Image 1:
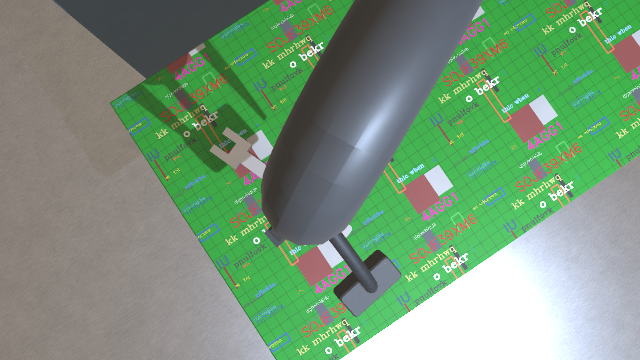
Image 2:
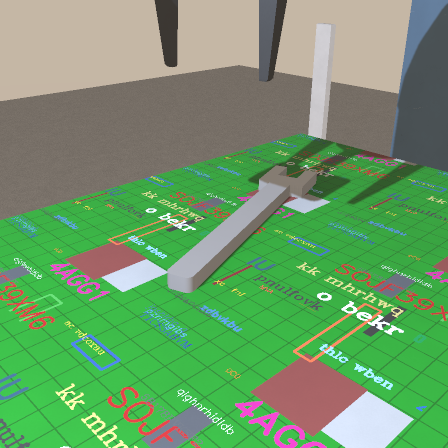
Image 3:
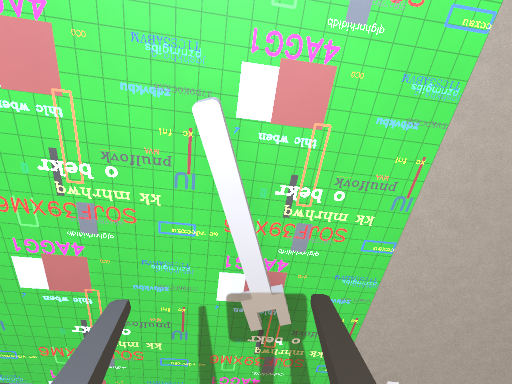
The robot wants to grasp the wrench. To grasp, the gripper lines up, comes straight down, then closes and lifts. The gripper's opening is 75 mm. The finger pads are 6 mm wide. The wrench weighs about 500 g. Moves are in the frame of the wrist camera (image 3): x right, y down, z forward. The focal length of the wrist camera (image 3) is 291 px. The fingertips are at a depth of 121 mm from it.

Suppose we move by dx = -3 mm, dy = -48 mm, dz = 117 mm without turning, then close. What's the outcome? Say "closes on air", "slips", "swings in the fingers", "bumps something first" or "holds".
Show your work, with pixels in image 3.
Open fingertips: (189, 188) and (280, 187)
Their height above the table: 7 mm
Way in: clear.
The fingers overlap it by 4 mm from their tips.
Width at the pads: 21 mm
Once gripped, the pads press on it about 10° from head-on.
Weight: about 500 g
Center of mass: (247, 244), 59 mm horizontally from the middle of where it's gripped
That's more twist than the pads can resist.
Answer: swings in the fingers

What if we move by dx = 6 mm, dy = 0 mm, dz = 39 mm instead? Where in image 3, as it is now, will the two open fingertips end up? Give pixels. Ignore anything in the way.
(172, 276) and (308, 272)

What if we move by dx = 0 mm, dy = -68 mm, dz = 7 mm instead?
(137, 142) and (307, 141)
